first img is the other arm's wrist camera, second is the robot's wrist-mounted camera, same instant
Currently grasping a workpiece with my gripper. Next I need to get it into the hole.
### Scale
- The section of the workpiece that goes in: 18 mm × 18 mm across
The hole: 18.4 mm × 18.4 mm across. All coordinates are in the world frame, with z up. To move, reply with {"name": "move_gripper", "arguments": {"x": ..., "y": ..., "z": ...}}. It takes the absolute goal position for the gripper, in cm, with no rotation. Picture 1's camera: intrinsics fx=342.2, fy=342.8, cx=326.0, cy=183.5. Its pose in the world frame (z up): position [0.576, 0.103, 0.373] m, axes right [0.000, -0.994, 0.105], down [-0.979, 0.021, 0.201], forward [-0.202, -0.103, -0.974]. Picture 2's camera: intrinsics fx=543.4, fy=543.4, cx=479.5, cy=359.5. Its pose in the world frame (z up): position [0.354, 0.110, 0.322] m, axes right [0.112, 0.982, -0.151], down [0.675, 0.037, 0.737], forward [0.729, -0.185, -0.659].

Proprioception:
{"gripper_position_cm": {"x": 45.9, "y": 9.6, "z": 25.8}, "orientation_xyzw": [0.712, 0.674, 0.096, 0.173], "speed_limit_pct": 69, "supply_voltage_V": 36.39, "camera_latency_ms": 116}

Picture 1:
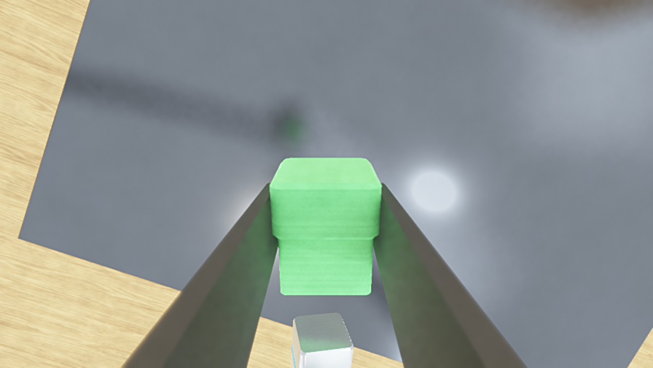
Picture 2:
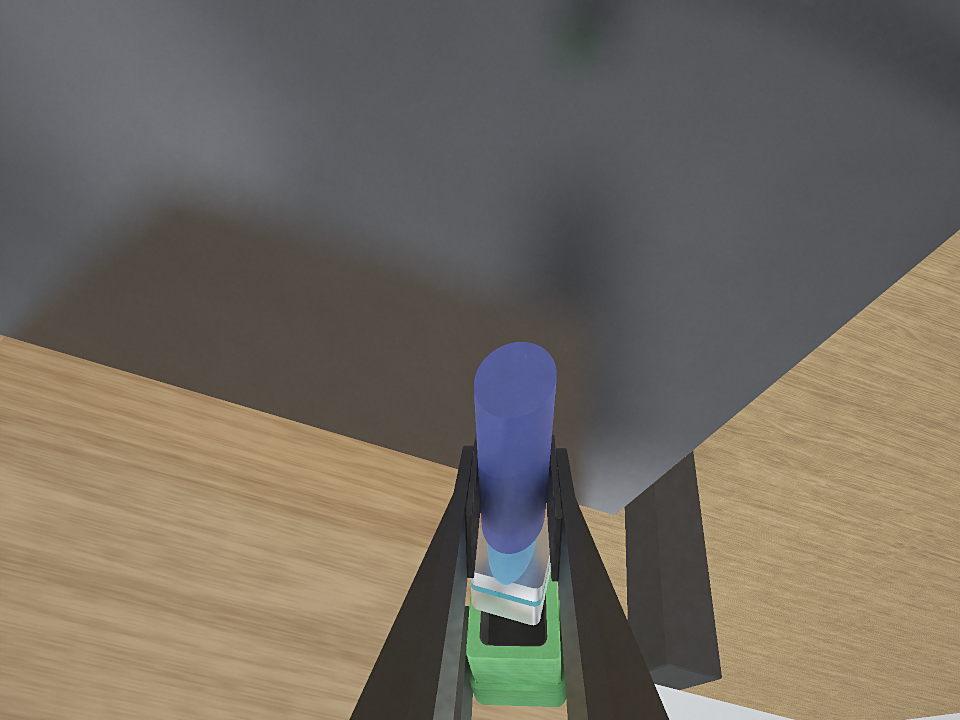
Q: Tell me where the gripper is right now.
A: {"x": 45.9, "y": 9.6, "z": 25.8}

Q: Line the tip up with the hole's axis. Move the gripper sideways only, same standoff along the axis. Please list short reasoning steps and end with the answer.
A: Now at {"x": 45.9, "y": 9.6, "z": 25.8}
Move by {"x": 0.0, "y": -0.1, "z": -0.3}
x: 45.9 + 0.0 = 45.9
y: 9.6 - 0.1 = 9.5
z: 25.8 - 0.3 = 25.5
Answer: {"name": "move_gripper", "arguments": {"x": 45.9, "y": 9.5, "z": 25.5}}

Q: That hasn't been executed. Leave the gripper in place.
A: {"name": "move_gripper", "arguments": {"x": 45.9, "y": 9.6, "z": 25.8}}
